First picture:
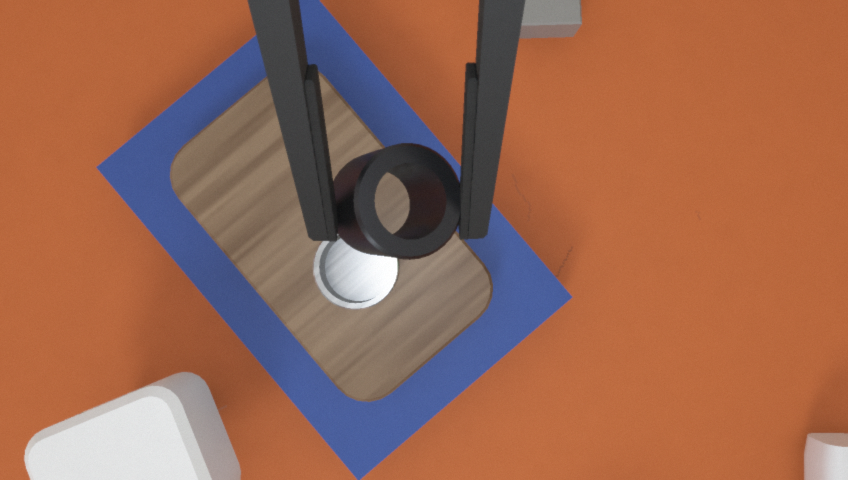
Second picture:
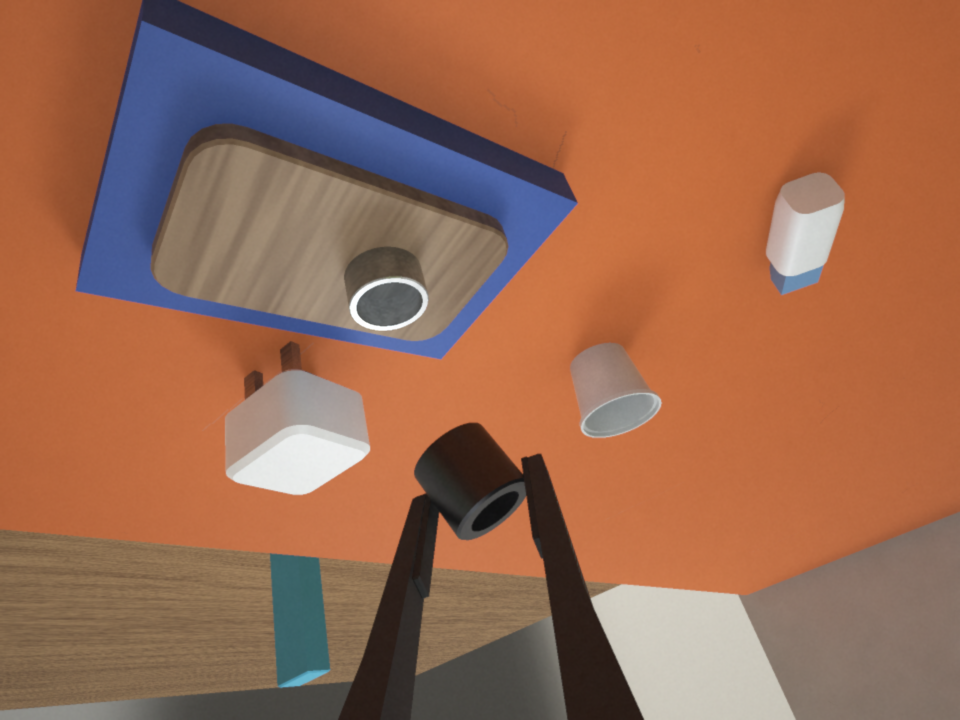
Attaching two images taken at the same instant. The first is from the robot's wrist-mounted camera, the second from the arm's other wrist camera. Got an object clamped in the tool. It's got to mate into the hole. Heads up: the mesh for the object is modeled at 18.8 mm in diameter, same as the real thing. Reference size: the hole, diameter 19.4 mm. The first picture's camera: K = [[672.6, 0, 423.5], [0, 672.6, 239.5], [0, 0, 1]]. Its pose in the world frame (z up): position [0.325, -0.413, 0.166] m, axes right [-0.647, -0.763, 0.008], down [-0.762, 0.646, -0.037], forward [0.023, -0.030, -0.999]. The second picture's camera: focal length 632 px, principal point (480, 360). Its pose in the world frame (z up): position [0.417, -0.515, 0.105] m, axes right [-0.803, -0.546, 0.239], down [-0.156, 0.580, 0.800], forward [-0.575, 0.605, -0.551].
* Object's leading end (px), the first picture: (378, 204)
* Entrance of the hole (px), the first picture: (355, 266)
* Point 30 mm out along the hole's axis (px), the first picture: (342, 267)
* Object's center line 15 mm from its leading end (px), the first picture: (407, 201)
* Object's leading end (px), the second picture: (450, 453)
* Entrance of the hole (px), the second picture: (389, 305)
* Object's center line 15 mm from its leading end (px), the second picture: (489, 504)
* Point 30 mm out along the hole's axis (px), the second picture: (408, 391)
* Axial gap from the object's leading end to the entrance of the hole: 56.6 mm
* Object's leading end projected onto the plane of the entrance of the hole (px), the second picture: (405, 268)
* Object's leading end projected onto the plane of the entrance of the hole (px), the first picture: (391, 223)
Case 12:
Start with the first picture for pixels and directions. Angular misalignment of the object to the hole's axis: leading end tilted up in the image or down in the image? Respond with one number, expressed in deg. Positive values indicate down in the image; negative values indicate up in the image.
-3.3
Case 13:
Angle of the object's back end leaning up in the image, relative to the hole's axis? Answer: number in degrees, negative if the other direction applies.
-3.3
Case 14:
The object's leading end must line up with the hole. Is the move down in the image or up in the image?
Down
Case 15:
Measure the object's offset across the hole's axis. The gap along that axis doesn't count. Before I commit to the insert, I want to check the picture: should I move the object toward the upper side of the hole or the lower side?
Move it toward the lower side in the picture.
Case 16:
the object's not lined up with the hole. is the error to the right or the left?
to the right
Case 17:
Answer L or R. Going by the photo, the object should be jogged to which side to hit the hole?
L
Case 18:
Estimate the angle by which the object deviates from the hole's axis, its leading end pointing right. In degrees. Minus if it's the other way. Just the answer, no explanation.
-21.5
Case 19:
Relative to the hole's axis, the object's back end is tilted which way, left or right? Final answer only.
Right
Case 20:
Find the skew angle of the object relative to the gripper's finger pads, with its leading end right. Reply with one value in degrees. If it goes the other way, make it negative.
-21.4
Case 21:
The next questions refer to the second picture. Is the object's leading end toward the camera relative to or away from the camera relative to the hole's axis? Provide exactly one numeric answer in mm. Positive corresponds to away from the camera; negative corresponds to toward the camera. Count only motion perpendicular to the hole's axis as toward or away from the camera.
-13.5
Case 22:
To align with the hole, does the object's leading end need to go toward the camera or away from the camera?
Away
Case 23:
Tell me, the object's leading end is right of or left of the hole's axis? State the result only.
Right
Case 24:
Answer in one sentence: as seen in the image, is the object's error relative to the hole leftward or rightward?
Its error is rightward.
